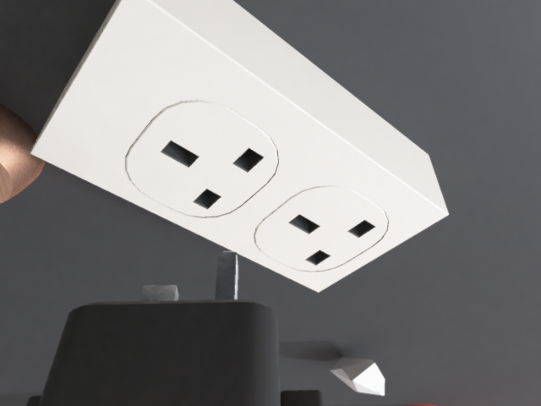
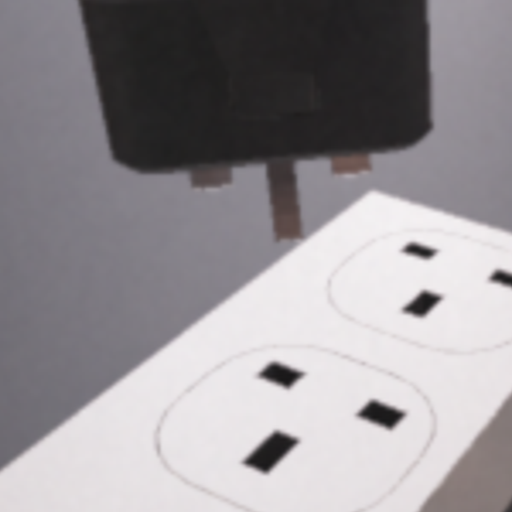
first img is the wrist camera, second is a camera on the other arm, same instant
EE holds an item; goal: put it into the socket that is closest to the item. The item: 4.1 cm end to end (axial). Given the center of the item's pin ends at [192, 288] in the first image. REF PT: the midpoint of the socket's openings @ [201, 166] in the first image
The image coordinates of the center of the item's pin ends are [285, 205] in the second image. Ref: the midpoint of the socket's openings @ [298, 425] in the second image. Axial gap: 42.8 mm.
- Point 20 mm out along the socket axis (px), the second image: [291, 333]

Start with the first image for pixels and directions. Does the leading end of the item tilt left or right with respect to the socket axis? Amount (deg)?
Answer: 1 deg left
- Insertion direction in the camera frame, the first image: [0.00, -0.73, 0.68]
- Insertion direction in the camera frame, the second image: [-0.05, 0.85, 0.53]
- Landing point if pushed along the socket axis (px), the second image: [301, 415]
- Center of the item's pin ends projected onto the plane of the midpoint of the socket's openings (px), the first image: [209, 167]
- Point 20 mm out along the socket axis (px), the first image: [193, 215]

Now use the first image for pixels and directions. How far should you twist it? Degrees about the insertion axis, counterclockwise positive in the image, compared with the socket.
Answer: -40

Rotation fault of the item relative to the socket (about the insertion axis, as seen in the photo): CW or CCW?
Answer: CCW
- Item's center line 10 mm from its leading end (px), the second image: [278, 147]

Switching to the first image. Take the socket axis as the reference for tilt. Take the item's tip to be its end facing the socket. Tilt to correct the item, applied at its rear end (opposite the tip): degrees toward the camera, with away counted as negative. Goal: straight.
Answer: -3°

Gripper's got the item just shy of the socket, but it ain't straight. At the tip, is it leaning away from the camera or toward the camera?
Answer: Away
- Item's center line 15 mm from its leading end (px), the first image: [185, 345]
